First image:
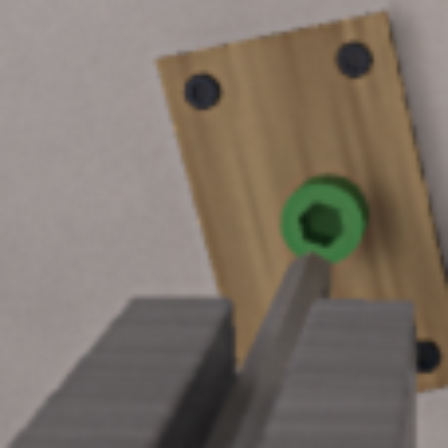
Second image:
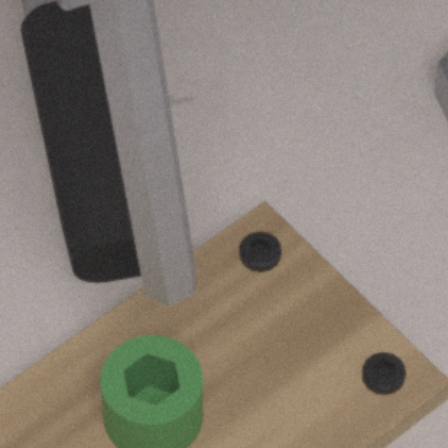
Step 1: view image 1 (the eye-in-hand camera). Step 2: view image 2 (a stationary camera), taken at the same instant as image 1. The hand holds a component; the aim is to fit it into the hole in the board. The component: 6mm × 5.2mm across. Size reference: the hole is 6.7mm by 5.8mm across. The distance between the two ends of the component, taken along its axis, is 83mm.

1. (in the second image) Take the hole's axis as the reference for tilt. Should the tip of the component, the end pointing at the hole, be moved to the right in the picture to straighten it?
No
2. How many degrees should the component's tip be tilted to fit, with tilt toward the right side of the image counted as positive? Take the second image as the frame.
-5°
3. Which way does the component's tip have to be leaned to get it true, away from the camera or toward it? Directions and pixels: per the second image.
Away
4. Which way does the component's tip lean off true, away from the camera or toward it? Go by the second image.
Toward
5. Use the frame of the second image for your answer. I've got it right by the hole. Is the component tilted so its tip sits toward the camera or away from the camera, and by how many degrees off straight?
Tip toward the camera, 3°
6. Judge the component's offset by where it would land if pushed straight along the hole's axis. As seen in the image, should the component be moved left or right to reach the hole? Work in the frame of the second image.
Left
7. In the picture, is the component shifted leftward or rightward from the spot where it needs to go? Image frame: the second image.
It's shifted rightward.
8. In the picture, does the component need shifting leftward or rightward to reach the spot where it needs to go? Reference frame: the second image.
It needs shifting leftward.
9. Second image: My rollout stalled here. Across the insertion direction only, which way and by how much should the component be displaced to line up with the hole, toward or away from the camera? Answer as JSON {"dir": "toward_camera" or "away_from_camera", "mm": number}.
{"dir": "toward_camera", "mm": 2.1}
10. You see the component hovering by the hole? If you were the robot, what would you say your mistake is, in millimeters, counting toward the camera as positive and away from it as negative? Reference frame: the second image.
-2.1 mm
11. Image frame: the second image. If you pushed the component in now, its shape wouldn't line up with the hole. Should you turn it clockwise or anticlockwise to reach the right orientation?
Turn it anticlockwise.
